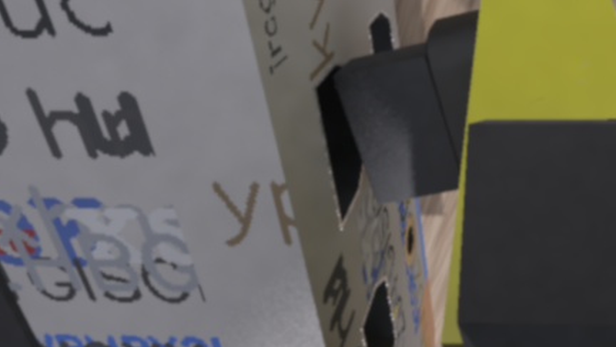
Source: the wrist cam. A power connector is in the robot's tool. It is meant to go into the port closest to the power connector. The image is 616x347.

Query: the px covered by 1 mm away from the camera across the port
2.1
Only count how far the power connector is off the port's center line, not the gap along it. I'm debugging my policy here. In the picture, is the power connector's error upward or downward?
Upward
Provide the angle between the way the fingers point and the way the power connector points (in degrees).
95
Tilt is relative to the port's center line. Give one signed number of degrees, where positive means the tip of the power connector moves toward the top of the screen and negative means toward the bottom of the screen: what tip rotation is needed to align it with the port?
10
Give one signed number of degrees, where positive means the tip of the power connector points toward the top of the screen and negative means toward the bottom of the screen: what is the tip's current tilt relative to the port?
-10
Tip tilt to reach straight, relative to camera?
5° toward the camera.
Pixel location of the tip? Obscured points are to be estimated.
(367, 124)
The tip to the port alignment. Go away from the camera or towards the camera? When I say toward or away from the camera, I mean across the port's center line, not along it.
Towards
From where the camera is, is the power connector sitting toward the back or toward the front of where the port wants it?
back
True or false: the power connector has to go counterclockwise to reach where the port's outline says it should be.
True.
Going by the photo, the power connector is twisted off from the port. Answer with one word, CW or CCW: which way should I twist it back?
CCW
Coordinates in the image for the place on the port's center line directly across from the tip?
(358, 134)
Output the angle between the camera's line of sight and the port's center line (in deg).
70
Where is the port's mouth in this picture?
(344, 134)
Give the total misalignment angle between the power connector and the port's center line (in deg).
11
